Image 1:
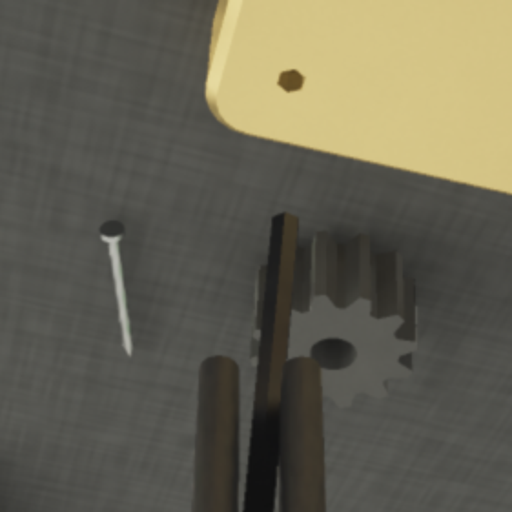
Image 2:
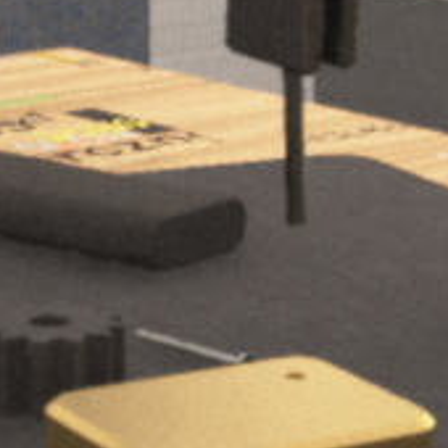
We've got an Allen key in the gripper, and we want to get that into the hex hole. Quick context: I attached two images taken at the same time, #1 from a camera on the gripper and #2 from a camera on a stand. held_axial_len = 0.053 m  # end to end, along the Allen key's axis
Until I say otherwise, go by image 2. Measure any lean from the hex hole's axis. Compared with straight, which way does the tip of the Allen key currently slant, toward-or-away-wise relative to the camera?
Toward the camera
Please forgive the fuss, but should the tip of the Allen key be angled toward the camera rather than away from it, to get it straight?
No
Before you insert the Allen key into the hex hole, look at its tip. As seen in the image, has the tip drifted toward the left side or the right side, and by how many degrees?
The right side, 3 degrees
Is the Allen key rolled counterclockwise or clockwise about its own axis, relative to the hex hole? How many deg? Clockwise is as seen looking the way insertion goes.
counterclockwise, 16°
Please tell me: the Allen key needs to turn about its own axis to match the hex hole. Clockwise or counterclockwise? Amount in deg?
clockwise, 16°
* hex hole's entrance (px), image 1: [291, 80]
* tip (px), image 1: [285, 220]
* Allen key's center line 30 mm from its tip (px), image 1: [266, 432]
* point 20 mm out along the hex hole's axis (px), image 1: [286, 182]
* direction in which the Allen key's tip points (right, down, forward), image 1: [0.08, -0.84, 0.54]
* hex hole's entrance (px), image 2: [295, 376]
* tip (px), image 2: [296, 224]
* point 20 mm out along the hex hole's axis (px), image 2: [297, 261]
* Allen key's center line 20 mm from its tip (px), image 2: [293, 103]
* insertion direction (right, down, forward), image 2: [-0.05, 0.94, 0.34]
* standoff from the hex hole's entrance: 2.62 cm
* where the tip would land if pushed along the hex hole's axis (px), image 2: [293, 375]
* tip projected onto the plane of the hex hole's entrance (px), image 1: [291, 84]
